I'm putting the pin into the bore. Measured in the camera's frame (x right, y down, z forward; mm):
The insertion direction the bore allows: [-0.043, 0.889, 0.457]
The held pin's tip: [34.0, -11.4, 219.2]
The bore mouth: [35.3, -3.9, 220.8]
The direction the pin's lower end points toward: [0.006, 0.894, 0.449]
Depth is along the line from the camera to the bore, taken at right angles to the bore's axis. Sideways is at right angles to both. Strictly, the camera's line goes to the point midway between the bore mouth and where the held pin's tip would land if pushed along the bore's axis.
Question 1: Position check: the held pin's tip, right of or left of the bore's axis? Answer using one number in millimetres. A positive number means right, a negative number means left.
-2
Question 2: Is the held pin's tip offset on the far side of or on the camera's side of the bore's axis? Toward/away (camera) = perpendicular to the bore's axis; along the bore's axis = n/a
far side
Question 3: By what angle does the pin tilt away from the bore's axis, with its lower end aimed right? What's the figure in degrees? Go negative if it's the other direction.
2.9
